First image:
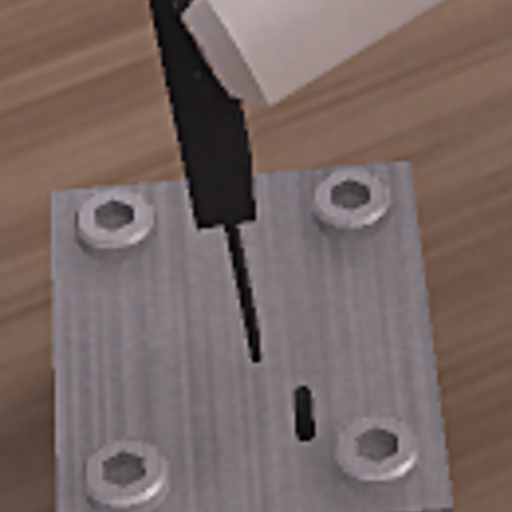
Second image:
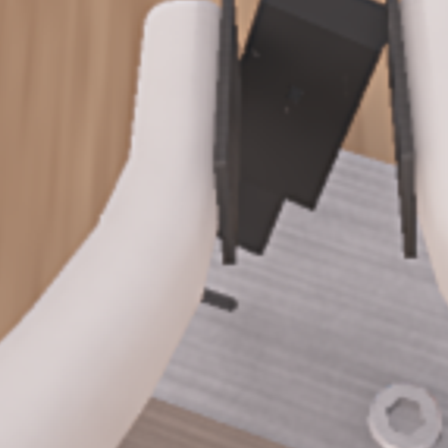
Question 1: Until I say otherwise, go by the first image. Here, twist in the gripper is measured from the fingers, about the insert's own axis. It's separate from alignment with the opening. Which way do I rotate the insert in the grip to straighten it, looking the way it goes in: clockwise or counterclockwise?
counterclockwise
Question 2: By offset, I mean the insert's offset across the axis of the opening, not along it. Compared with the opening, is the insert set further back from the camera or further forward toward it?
Further back
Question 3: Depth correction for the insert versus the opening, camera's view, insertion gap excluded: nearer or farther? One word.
nearer
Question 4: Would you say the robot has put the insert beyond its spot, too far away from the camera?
Yes
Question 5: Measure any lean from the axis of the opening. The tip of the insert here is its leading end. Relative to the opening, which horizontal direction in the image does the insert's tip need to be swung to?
Left
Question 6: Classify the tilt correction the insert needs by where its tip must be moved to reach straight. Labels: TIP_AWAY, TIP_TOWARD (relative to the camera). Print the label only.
TIP_AWAY
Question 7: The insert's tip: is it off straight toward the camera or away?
Toward, by 14.2°.
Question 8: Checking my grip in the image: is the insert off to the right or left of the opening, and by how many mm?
Left, 3.2 mm
